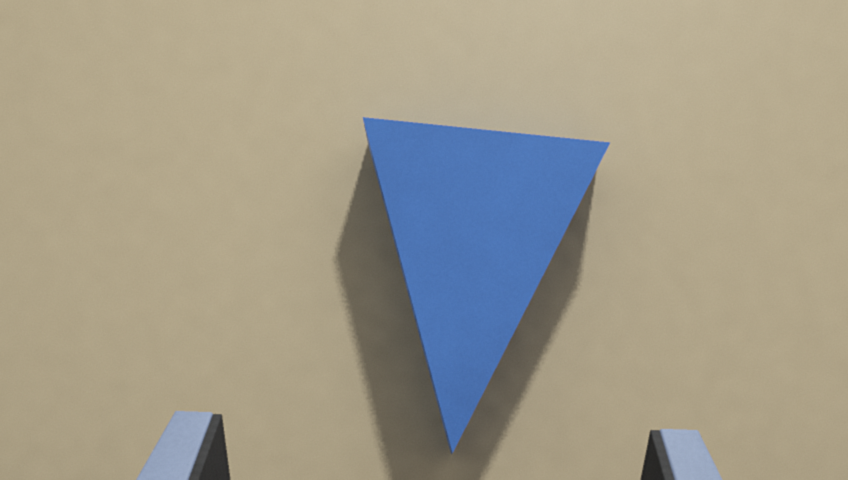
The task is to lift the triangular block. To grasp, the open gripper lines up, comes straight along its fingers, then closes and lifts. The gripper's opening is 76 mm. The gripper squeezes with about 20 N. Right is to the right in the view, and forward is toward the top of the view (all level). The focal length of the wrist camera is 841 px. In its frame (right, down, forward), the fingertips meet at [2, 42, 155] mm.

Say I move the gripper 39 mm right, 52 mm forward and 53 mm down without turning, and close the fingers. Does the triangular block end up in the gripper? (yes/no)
no

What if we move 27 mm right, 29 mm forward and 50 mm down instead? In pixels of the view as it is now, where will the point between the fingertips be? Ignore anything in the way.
[542, 348]

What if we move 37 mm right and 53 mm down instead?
[583, 469]

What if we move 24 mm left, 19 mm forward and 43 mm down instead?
[334, 389]
